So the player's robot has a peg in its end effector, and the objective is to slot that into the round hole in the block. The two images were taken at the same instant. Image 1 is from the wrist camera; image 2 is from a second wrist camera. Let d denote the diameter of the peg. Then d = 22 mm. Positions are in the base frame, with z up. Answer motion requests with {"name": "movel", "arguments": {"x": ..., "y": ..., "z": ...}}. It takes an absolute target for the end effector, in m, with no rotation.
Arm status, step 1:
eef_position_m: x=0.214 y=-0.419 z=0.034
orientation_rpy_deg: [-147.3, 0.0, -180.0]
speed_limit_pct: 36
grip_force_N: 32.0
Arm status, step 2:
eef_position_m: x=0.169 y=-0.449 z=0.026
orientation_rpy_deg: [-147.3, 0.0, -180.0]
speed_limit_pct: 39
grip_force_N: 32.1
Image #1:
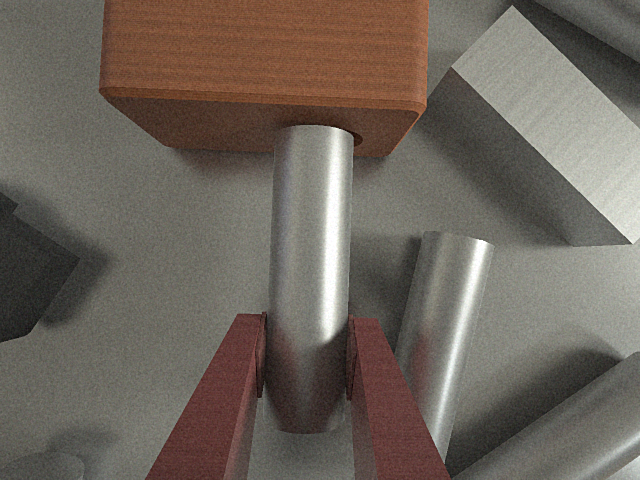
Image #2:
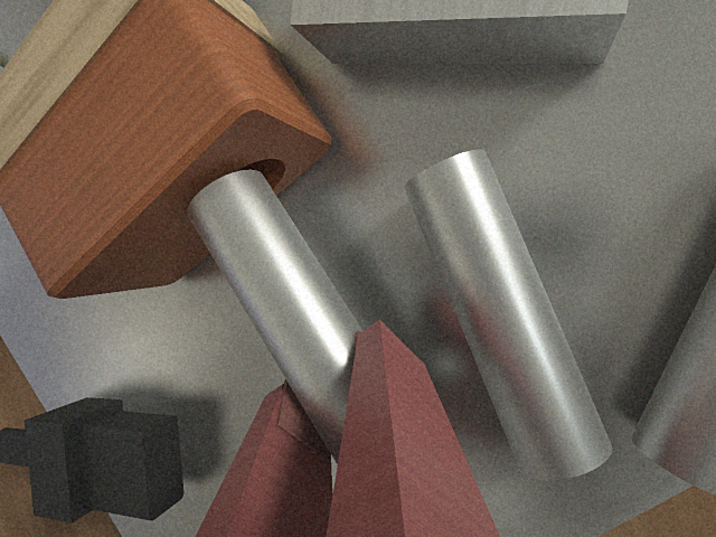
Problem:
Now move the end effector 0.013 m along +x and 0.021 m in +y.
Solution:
{"name": "movel", "arguments": {"x": 0.182, "y": -0.428, "z": 0.026}}
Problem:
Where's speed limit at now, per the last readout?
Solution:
39%
